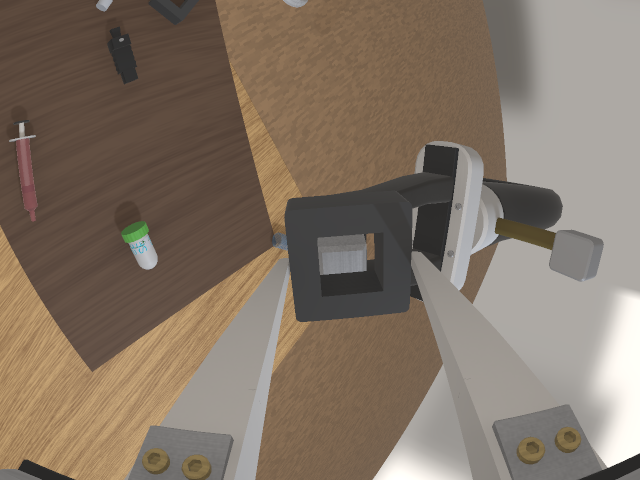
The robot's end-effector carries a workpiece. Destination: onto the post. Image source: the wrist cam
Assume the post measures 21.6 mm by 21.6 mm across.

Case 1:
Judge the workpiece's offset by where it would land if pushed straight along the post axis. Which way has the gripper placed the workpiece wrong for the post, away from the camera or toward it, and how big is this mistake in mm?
Toward the camera, 15.8 mm.
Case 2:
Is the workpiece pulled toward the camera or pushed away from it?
pulled
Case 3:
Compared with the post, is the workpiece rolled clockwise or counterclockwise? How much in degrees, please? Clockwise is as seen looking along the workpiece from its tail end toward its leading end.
0.0°
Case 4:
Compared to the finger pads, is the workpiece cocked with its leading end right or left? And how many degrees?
Left, 4.7°
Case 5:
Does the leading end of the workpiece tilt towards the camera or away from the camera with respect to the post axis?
Away
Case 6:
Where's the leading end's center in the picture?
[346, 246]
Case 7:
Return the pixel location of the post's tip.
[343, 269]
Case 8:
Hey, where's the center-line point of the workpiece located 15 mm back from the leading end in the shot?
[350, 261]
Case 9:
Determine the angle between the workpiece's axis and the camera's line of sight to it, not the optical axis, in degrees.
22.0°
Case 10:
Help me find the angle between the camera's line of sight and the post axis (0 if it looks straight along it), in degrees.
29.0°
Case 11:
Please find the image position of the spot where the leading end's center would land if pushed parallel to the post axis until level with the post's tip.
[344, 236]
